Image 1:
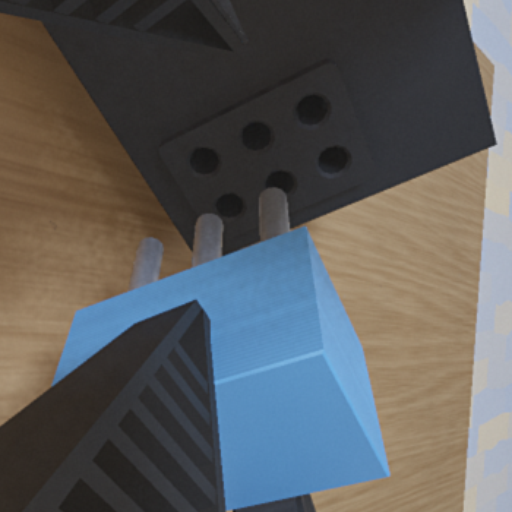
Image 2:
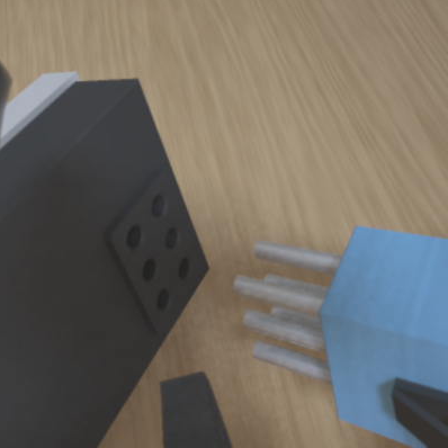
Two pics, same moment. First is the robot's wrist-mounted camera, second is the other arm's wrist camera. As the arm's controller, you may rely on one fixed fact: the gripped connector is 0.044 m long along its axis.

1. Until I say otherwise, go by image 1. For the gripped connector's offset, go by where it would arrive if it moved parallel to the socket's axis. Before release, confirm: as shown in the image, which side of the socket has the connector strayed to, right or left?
Left

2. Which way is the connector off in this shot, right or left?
It's off to the left.

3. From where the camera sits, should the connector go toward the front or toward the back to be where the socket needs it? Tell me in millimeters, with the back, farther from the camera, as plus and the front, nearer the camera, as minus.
-4.8 mm

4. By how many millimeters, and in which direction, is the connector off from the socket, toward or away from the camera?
4.8 mm away from the camera
